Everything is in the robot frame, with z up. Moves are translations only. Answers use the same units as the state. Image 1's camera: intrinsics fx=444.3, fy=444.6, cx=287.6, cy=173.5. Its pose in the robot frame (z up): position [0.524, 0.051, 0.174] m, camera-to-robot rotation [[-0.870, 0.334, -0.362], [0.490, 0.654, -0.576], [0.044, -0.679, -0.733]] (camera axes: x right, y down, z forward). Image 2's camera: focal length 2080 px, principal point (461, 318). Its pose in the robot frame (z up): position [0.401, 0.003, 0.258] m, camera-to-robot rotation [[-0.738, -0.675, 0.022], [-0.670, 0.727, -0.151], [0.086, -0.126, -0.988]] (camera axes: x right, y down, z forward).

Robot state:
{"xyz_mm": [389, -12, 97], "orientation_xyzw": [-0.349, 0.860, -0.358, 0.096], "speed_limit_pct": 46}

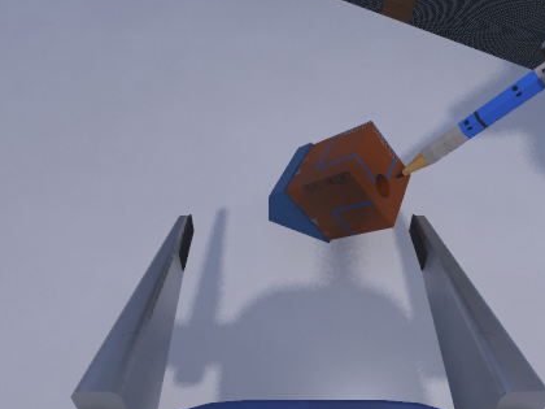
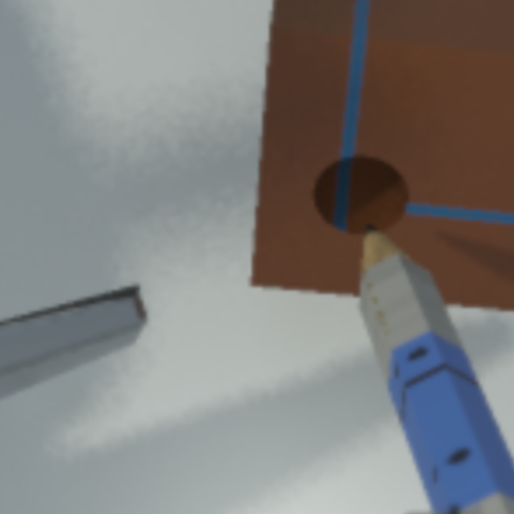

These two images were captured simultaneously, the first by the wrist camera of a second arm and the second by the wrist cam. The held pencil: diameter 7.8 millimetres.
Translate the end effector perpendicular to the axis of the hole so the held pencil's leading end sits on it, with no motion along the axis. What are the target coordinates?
[389, -11, 96]

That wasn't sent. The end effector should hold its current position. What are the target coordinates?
[389, -12, 97]
